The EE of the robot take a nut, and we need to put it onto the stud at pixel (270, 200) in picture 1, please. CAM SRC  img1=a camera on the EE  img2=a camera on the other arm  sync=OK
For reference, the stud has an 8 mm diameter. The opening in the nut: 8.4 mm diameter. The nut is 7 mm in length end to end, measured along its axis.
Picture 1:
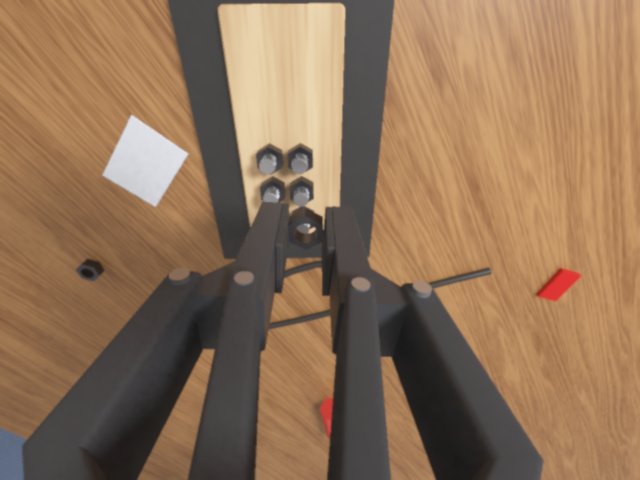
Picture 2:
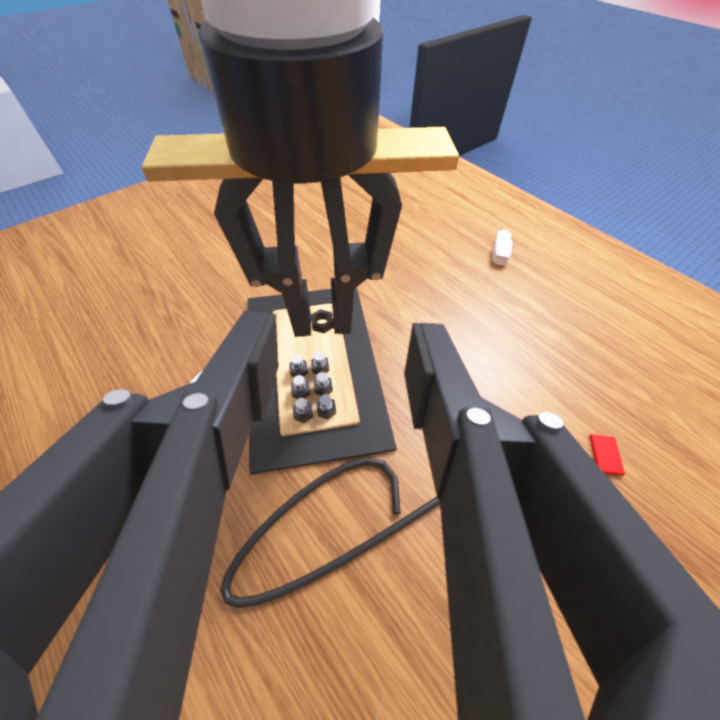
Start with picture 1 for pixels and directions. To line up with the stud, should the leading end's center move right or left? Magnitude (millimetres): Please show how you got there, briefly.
Leading end at [306, 224], stud at [270, 200]
Gap along the axis ≈ 41.3 mm
Pushed straight on, it lands at [308, 182]
Its miss has a component of 34.6 px right
Scale that way ≈ 1.99 px/mm
Offset = 34.6 / 1.99 = 17.4 mm
Final answer: Left, 17.4 mm
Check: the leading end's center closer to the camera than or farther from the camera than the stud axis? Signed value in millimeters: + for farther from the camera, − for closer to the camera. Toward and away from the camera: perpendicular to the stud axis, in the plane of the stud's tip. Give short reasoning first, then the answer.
Picture 1: leading end at [306, 224], stud at [270, 200]
Picture 2: leading end at [322, 325], stud at [298, 380]
Let g be the gap along the axis, d the offset away from picture 1's camera, and s the offset to the right in picture 1
s ≈ 17.4 mm
In picture 1 it looks 4.9 mm out along the axis: 0.46 g + 0.88 d - 0.1 s = 4.9
In picture 2 it looks 29.4 mm out along the axis: 0.55 g - 0.79 d - 0.26 s = 29.4
Solving: g = 41.4 mm, d = -14.1 mm
Final answer: -14.1
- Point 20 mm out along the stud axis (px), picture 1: [264, 219]
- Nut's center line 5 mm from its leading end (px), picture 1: [305, 231]
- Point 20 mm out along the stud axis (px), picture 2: [295, 363]
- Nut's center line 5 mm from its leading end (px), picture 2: [321, 319]
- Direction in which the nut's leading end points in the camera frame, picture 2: [-0.01, 0.58, 0.81]
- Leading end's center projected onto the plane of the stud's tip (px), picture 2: [326, 364]
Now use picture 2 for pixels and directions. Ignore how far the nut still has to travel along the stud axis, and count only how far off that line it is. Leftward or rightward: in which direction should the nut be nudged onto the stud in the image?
Leftward
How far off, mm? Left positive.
-20.3 mm
